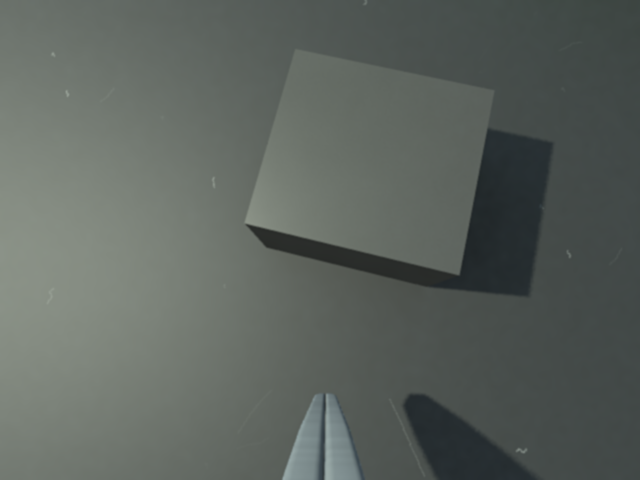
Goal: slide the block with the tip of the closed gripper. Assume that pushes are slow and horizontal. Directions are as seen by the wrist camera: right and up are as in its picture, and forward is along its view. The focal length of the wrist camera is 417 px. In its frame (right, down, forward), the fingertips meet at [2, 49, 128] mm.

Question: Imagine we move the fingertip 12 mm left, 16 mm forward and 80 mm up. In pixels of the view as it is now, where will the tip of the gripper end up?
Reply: [290, 148]

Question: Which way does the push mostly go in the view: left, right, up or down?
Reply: up

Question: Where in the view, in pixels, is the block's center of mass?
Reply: [366, 178]

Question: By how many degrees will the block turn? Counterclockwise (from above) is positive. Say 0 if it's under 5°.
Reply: -34
